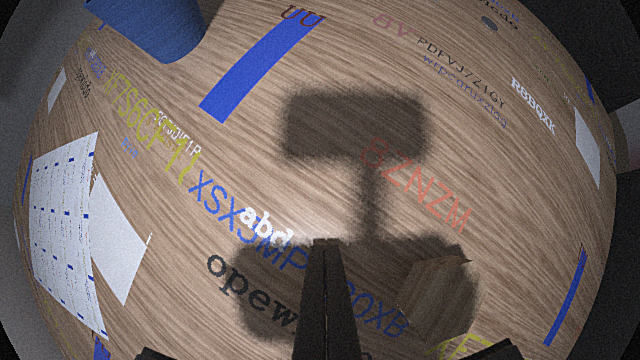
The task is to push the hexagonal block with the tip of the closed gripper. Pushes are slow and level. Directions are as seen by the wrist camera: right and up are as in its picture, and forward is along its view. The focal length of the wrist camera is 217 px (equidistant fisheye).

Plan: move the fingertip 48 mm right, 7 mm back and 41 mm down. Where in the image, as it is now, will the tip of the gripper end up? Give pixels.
(409, 313)

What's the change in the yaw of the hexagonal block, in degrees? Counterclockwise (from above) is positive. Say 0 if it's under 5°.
31
